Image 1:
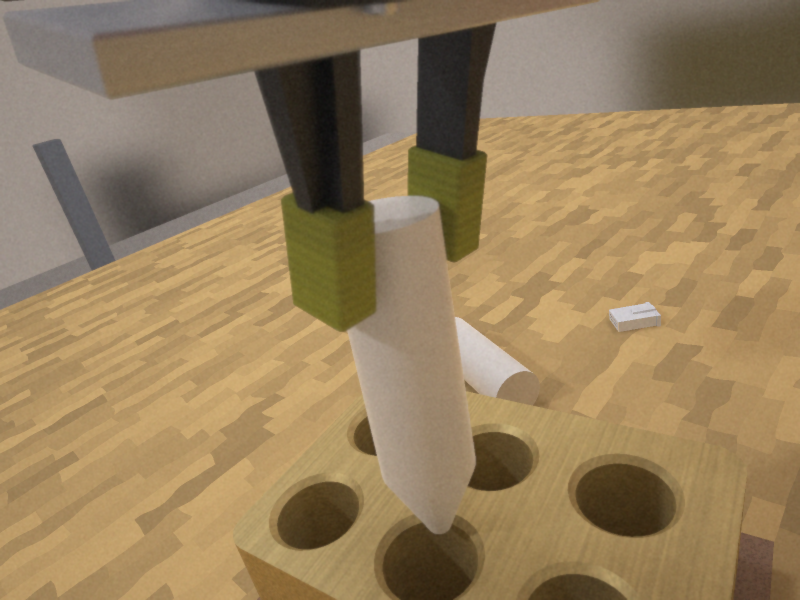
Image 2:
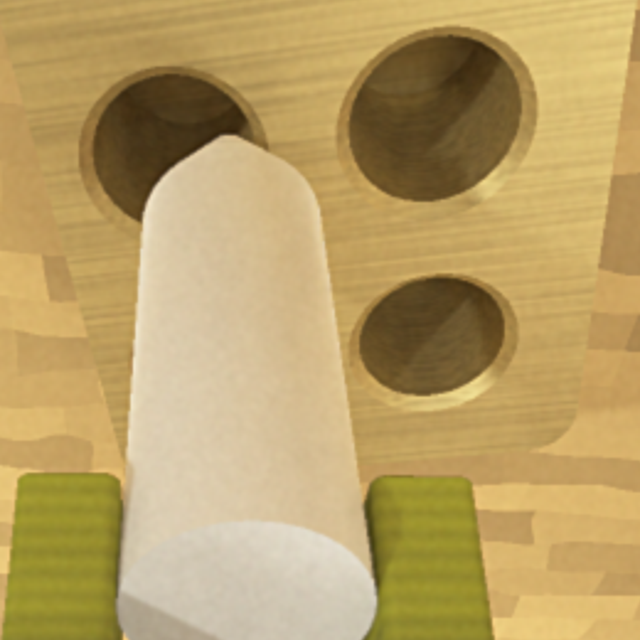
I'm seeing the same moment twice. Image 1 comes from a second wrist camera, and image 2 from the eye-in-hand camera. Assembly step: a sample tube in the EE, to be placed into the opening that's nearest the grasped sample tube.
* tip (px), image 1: (439, 524)
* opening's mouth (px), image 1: (428, 555)
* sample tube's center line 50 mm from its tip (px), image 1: (410, 374)
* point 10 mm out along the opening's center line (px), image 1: (422, 529)
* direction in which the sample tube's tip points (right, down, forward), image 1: [0.17, 0.90, 0.41]
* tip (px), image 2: (228, 154)
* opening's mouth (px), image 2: (173, 163)
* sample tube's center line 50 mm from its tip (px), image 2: (236, 354)
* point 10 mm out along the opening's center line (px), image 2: (170, 196)
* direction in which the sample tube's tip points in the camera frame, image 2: [0.00, -0.75, 0.67]
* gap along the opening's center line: 1.6 mm
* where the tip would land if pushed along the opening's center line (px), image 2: (228, 149)
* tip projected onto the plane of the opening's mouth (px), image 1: (440, 529)
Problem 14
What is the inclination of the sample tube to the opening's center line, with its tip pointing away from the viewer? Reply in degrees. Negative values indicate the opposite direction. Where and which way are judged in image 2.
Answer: 0
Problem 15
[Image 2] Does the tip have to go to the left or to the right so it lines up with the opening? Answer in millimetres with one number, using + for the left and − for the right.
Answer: 8.4
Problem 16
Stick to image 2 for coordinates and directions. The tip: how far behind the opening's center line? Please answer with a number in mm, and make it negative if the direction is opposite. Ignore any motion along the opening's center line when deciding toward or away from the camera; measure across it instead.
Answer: -3.0
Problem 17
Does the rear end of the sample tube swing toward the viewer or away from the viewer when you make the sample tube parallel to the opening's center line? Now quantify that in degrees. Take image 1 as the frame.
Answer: toward, 1°
